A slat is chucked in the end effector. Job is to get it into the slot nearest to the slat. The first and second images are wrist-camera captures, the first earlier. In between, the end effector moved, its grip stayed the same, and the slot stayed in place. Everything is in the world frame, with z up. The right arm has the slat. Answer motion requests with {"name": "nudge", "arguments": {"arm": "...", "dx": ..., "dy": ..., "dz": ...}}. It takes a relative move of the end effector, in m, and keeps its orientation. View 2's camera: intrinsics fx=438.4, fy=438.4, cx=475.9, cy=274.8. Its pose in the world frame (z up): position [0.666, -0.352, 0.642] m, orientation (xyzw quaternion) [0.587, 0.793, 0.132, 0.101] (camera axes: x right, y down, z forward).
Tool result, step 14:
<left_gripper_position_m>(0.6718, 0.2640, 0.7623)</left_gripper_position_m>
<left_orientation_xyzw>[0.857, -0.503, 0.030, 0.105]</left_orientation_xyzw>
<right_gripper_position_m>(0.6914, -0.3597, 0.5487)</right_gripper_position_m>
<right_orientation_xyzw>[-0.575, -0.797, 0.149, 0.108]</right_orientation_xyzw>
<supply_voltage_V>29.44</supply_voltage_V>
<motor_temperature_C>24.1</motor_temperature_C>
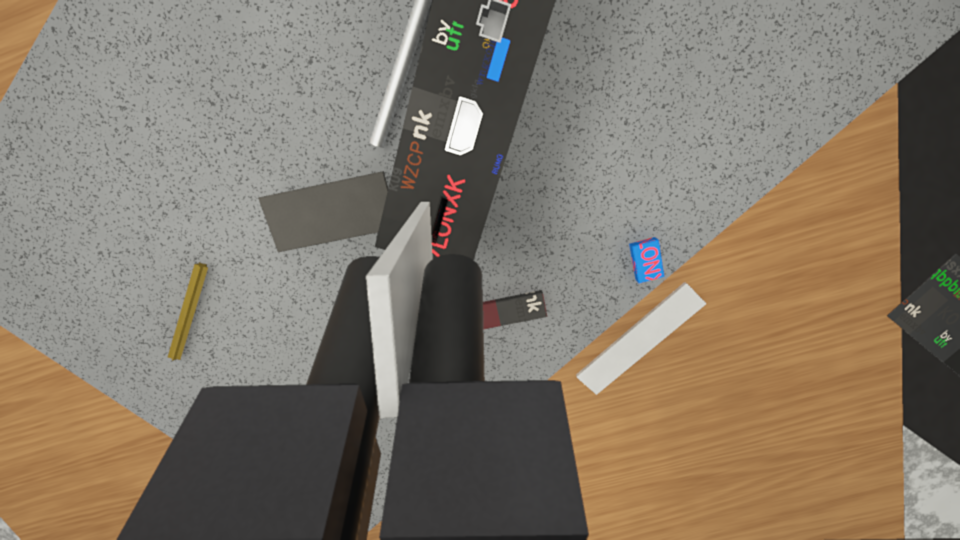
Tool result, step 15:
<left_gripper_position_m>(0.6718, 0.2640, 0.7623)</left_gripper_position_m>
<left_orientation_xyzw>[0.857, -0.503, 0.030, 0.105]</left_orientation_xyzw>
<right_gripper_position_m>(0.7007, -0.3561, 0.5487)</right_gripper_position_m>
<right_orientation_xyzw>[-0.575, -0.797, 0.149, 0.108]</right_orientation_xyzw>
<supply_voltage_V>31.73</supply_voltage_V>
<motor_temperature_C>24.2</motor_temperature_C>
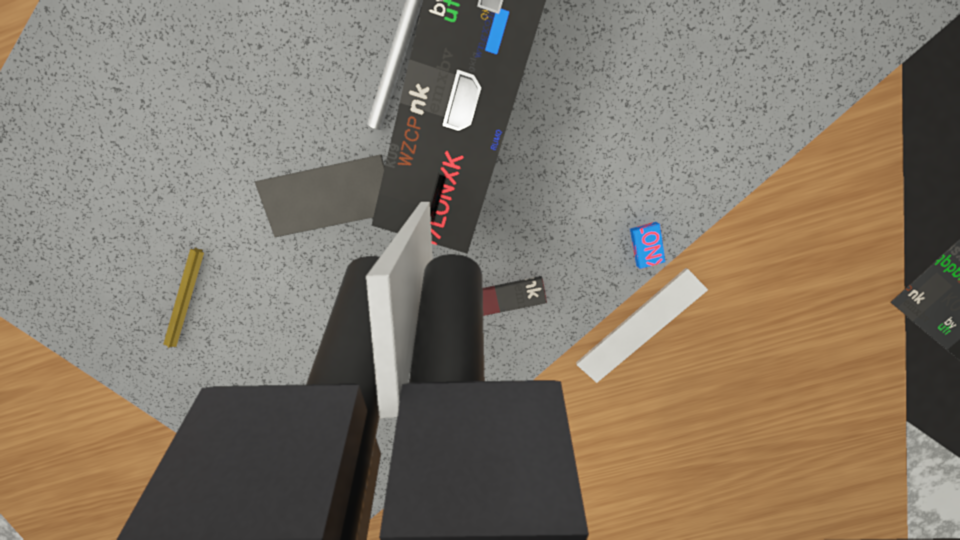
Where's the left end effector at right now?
(0.6718, 0.2640, 0.7623)
